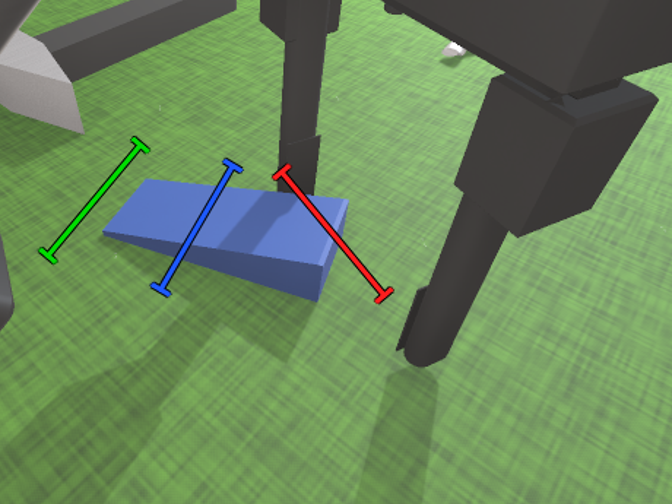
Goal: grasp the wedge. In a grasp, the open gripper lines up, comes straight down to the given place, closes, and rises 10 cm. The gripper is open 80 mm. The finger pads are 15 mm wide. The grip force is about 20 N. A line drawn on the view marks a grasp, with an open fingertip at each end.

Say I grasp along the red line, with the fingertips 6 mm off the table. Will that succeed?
No.
